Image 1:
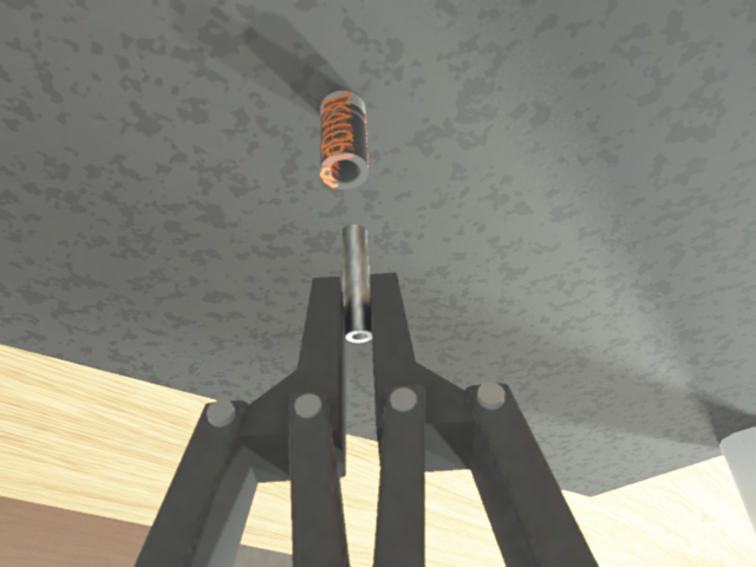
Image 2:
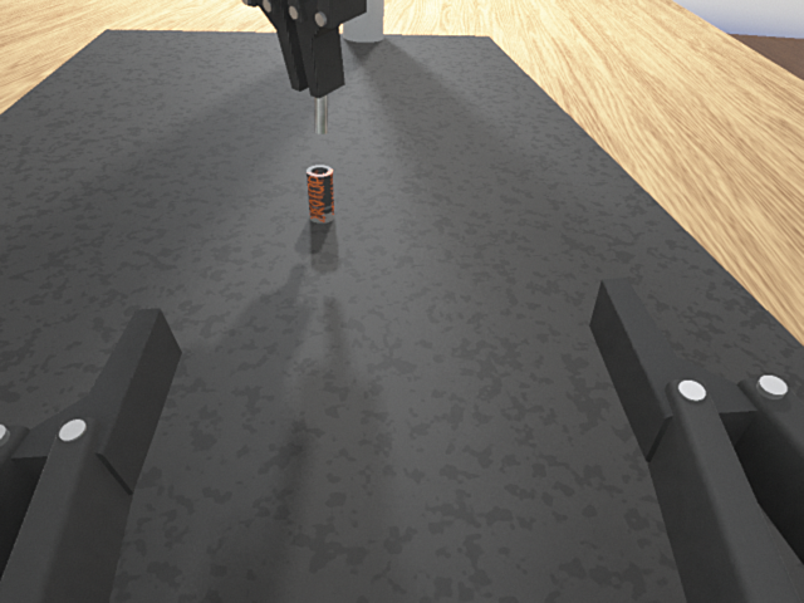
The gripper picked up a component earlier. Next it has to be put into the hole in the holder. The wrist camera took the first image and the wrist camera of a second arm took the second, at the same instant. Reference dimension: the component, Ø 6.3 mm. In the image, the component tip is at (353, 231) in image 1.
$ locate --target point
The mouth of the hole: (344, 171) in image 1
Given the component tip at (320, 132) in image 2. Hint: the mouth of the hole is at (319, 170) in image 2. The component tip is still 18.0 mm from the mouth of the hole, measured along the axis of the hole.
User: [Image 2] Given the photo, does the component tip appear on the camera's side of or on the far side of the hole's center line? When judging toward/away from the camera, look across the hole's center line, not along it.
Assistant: far side

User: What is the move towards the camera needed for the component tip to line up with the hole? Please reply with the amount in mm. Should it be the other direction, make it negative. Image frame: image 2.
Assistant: 3.5

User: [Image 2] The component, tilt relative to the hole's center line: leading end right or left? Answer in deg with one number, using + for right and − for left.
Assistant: -4

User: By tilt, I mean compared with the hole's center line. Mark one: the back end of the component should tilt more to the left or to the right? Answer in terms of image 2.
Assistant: left

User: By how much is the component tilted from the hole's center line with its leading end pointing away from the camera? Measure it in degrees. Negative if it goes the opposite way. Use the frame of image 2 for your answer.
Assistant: -5

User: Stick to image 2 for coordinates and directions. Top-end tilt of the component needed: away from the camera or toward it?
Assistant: The top end needs tilting 5° toward the camera.
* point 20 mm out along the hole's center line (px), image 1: (345, 229)
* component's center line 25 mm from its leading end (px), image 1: (358, 322)
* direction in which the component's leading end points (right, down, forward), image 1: [-0.06, -0.86, 0.50]
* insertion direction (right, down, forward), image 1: [-0.05, -0.80, 0.59]
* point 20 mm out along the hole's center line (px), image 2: (317, 130)
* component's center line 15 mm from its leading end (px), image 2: (321, 99)
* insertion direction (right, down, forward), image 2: [-0.04, 0.78, 0.62]
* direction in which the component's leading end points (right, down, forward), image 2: [-0.11, 0.83, 0.55]
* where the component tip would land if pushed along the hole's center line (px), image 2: (322, 167)
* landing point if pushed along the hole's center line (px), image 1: (352, 180)
